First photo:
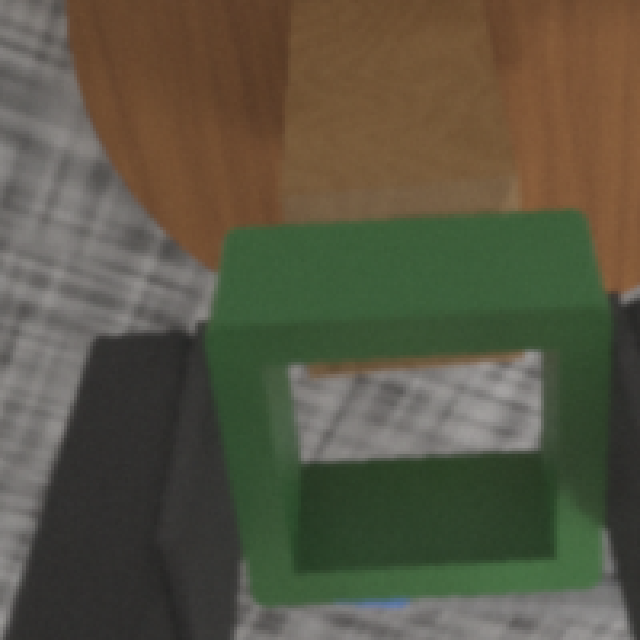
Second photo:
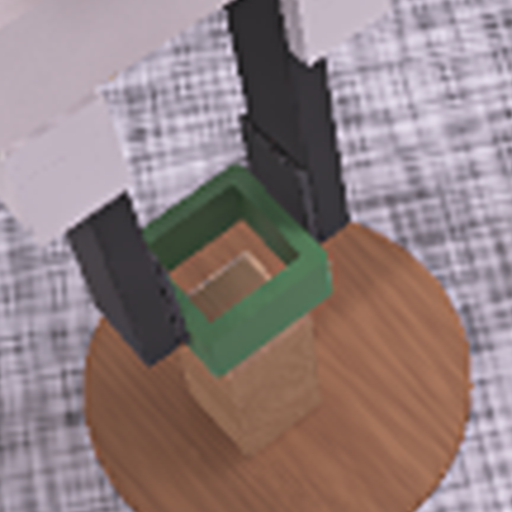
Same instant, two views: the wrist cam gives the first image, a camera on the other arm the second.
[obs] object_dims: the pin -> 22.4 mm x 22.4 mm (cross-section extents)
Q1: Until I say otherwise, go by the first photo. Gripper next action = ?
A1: It's lined up and straight, so push it straight on.

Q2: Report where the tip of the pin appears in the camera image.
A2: (409, 294)

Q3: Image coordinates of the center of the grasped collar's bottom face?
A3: (414, 361)

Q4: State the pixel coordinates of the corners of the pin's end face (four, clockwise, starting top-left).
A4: (303, 224), (500, 207), (506, 359), (326, 375)

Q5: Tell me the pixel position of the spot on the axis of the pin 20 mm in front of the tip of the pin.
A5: (420, 433)

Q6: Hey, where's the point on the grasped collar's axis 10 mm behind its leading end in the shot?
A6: (417, 433)

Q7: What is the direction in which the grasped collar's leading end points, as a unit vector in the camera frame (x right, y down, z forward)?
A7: [-0.03, -0.57, 0.82]

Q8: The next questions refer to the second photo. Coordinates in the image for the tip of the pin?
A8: (237, 309)

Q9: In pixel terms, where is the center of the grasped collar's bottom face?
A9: (232, 286)

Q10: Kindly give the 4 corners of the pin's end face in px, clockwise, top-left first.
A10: (177, 306), (243, 256), (297, 312), (230, 364)

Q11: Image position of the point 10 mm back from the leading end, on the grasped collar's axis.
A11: (225, 262)

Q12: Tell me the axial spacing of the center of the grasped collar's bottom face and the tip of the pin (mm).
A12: 10.4

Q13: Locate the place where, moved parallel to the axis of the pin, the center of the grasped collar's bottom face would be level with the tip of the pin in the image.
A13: (236, 309)

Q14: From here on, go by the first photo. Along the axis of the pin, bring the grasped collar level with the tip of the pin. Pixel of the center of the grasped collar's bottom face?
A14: (409, 293)
